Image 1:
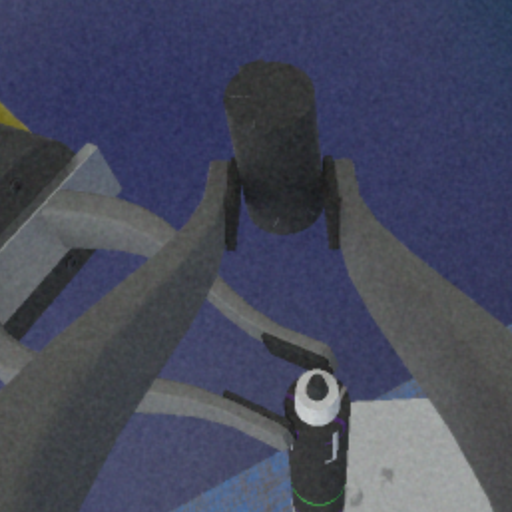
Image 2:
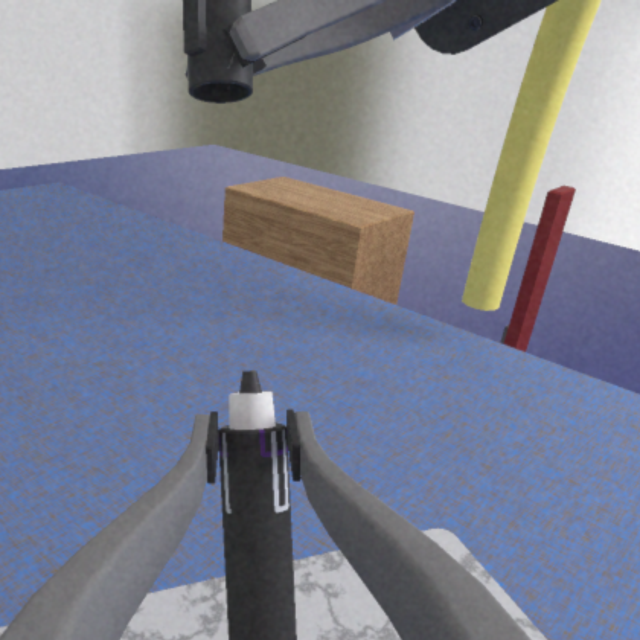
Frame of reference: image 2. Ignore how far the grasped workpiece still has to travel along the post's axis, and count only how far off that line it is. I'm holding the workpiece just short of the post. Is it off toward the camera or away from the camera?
It's off toward the camera.
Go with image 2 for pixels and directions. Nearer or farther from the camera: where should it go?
farther
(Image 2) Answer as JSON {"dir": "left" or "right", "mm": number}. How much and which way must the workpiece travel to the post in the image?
{"dir": "right", "mm": 3.7}
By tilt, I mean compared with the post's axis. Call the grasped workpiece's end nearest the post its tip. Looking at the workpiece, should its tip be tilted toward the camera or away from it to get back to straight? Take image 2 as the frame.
toward
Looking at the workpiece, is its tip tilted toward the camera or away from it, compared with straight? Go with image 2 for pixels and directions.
away
